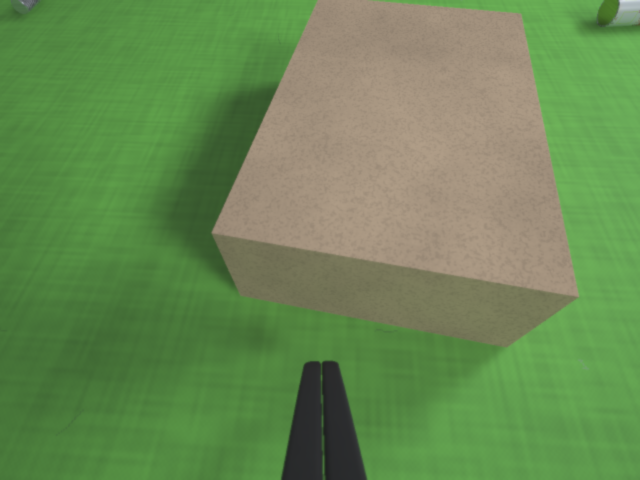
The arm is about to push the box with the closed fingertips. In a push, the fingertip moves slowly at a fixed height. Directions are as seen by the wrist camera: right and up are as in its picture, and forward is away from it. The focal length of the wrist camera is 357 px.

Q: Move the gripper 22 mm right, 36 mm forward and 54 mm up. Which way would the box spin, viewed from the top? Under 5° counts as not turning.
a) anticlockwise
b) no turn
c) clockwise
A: b
